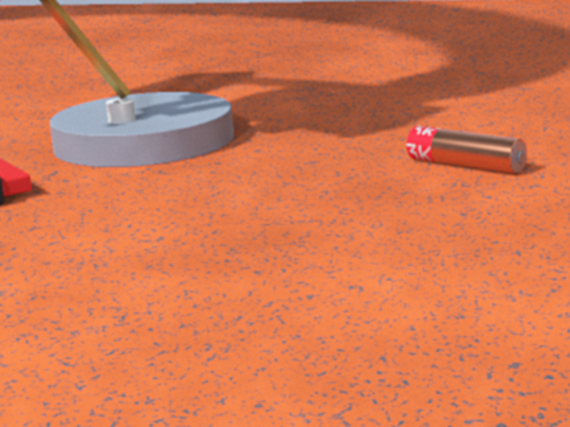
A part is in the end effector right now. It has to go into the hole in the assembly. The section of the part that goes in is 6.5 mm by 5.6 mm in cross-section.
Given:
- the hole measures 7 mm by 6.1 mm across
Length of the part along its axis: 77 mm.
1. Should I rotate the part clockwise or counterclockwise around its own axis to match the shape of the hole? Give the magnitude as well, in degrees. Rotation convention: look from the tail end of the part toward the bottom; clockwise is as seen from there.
Can't tell exactly from this view: probably between 25° clockwise and 17° counterclockwise. I'd look again from closer, or from another side.

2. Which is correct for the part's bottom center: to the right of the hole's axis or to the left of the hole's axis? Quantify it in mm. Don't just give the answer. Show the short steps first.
Bottom at (125, 94), hole at (120, 101)
Gap along the axis ≈ 1.6 mm
Pushed straight in, it lands at (125, 98)
Its miss has a component of 5.9 px right
Scale that way ≈ 2.29 px/mm
Offset = 5.9 / 2.29 = 2.6 mm
Answer: 2.6 mm right

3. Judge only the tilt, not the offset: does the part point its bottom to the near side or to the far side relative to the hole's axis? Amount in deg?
16° to the far side

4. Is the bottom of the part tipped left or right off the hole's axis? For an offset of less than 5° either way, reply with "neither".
Right
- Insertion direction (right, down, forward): [0.04, 0.96, 0.28]
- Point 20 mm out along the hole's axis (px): (115, 57)
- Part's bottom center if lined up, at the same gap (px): (119, 97)
